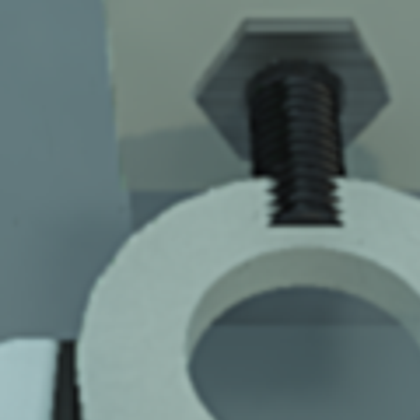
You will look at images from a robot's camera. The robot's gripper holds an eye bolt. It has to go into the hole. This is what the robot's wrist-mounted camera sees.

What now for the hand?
It's lined up and straight, so slide it straight in.
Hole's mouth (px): (293, 100)
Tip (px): (292, 103)
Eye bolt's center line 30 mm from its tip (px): (309, 329)
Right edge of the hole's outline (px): (341, 96)
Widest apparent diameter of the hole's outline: 97 px
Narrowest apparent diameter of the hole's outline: 72 px
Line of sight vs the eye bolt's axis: 43 degrees
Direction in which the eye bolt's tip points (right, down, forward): [0.00, -0.82, 0.57]
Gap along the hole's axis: 0.7 mm
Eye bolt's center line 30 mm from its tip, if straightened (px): (307, 329)
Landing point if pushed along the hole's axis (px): (292, 98)
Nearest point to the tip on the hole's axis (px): (293, 105)
